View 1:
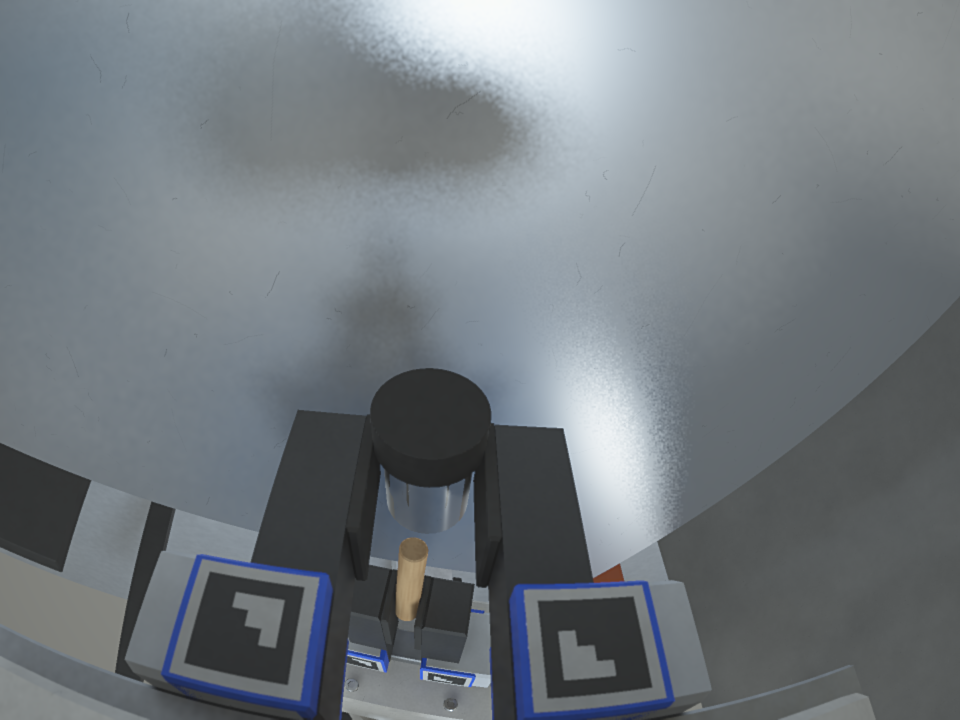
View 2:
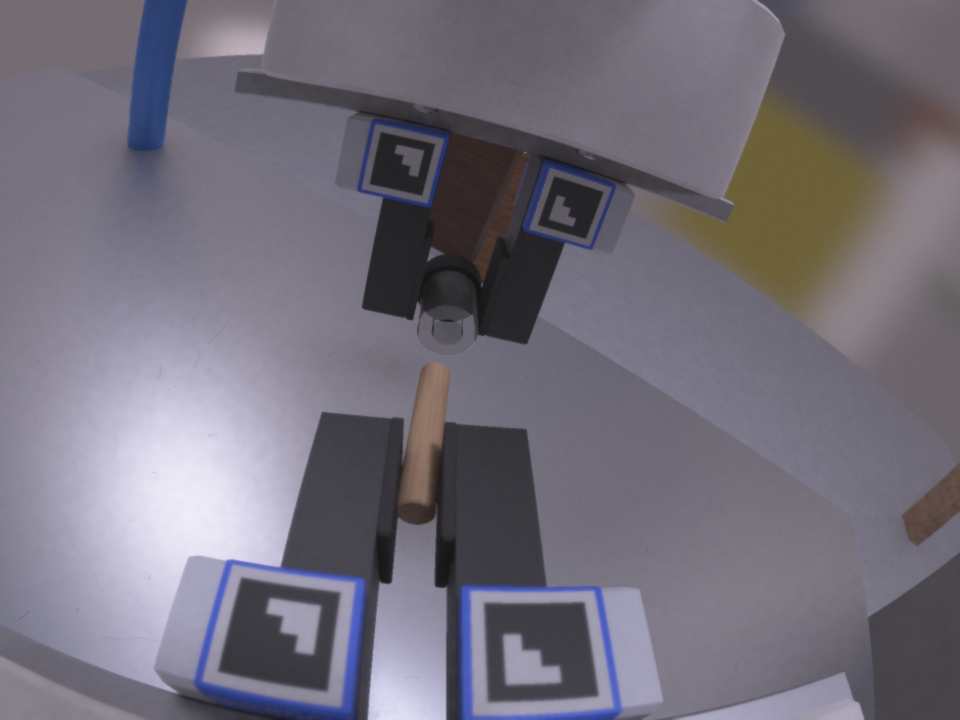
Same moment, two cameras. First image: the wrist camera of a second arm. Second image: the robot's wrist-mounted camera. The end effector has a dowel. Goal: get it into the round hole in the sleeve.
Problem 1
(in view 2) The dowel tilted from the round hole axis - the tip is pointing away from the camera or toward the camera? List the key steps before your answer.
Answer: If it were straight, the dowel would be seen about 40° from end-on
It's seen about 36° from end-on
Its rear end leans 40 - 36 = 4° toward the camera, so its tip points away from the camera
So: Away
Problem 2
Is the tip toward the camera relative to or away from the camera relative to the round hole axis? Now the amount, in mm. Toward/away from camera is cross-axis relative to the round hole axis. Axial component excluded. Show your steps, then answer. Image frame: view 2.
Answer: View 2: tip at [435, 373], round hole at [447, 332]
View 1: tip at [413, 549], round hole at [427, 499]
Let g be the gap along the axis, d the offset away from view 2's camera, and s the offset to the right in view 2
s ≈ -2.2 mm
In view 2 it looks 9.0 mm out along the axis: 0.57 g + 0.82 d + 0.01 s = 9.0
In view 1 it looks 11.2 mm out along the axis: 0.52 g - 0.84 d + 0.16 s = 11.2
Solving: g = 18.8 mm, d = -2.1 mm
So: Toward, 2.1 mm
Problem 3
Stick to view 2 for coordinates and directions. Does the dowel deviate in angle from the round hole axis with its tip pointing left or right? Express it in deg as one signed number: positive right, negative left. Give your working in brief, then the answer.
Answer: Tip at [435, 373]
30 mm back along its center line: [420, 477]
If it were straight, that would be at [428, 485]
The difference has a component of 8.5 px left
At about 5.89 px/mm, that's 8.5 / 5.89 = 1.4 mm
Its rear end leans asin(1.4 / 30) = 3° that way, so its tip points right
So: 3
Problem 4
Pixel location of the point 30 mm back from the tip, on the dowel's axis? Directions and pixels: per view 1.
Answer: [407, 600]
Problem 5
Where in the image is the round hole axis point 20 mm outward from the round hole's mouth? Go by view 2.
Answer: [444, 385]
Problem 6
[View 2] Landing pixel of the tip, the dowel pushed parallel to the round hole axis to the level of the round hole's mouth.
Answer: [438, 324]
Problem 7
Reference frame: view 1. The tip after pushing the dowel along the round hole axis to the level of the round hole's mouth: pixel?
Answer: [413, 506]
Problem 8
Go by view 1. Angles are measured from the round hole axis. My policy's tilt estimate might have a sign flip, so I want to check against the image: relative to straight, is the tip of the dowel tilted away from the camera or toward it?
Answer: The tip is tilted away from the camera.
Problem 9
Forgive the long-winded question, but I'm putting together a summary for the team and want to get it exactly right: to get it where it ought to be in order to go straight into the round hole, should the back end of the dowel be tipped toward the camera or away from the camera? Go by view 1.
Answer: Away
